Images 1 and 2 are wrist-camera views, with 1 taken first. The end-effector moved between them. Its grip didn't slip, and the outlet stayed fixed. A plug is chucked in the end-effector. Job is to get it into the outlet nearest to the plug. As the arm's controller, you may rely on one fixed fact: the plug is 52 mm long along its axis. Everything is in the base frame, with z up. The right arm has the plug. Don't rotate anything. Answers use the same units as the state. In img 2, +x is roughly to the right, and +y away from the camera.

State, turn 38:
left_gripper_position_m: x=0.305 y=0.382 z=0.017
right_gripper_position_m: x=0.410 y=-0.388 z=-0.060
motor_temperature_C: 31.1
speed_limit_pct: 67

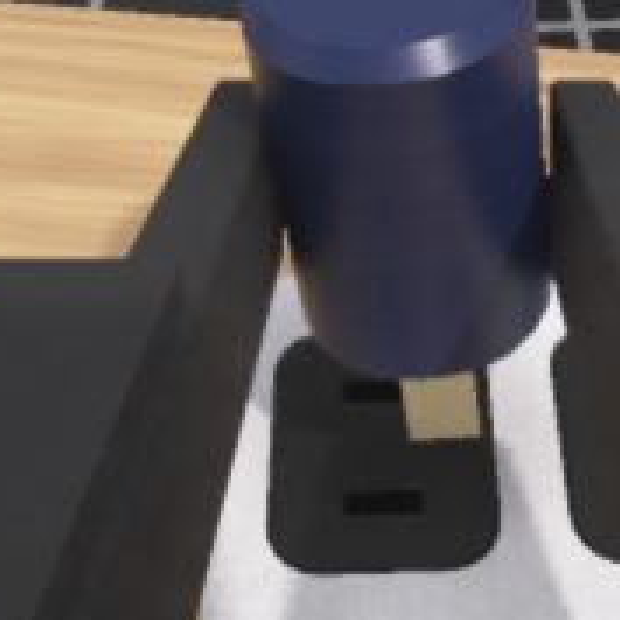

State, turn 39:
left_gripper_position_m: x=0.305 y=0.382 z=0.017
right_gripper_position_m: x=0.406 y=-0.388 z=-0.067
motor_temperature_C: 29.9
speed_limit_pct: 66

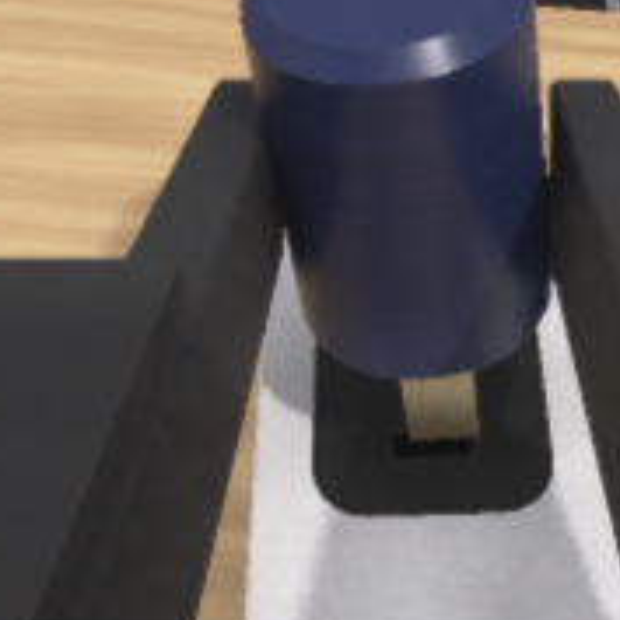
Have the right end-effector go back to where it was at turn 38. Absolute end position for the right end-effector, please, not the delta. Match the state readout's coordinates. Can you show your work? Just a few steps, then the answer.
Now at x=0.406 y=-0.388 z=-0.067
Move by x=0.004 y=0.000 z=0.007
x: 0.406 + 0.004 = 0.410
y: -0.388 + 0.000 = -0.388
z: -0.067 + 0.007 = -0.060
Final answer: x=0.410 y=-0.388 z=-0.060
